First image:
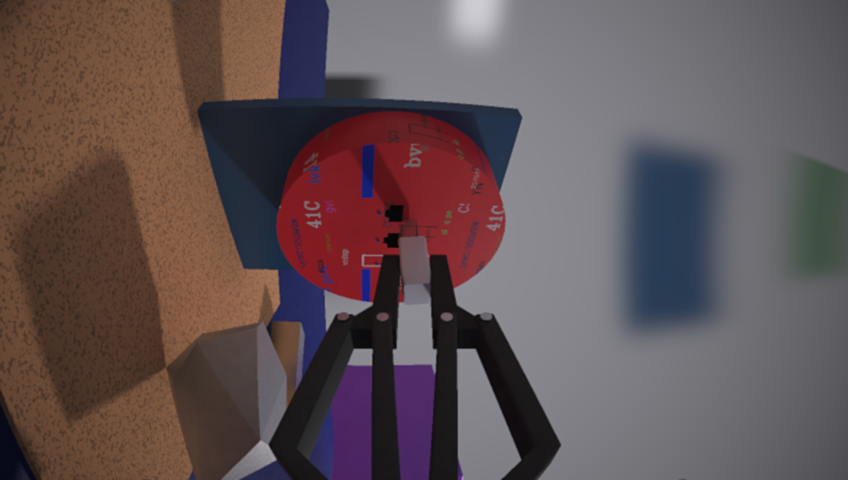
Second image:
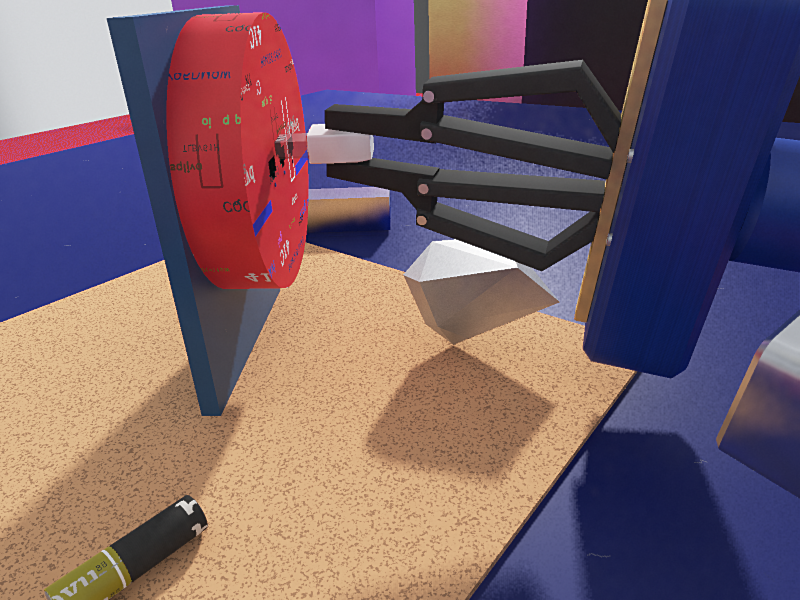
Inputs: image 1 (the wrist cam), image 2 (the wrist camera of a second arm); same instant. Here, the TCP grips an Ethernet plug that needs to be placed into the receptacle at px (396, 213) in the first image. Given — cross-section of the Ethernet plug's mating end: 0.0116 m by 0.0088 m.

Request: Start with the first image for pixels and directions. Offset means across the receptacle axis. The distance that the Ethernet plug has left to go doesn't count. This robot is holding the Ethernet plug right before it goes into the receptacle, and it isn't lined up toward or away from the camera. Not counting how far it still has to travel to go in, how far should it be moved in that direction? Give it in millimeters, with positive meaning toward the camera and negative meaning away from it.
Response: +8.3 mm

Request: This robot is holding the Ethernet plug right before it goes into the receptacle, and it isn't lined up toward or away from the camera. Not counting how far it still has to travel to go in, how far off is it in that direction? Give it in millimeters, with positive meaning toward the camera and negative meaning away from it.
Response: -8.3 mm

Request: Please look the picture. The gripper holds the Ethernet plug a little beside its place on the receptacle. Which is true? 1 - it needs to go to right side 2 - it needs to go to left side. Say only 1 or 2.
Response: 2

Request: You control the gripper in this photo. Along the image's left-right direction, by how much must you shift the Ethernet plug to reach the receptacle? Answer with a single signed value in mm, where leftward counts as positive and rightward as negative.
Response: +6.4 mm

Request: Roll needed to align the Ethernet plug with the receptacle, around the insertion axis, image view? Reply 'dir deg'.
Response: cw 6

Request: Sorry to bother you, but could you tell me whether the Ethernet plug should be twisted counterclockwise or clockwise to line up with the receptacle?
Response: Clockwise
